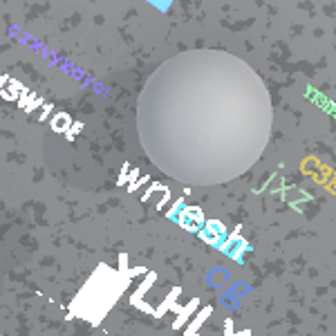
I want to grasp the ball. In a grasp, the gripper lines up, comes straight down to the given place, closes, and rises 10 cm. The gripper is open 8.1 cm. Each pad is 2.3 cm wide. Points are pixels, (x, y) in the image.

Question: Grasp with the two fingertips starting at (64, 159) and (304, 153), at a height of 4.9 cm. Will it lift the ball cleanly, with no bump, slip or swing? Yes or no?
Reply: No
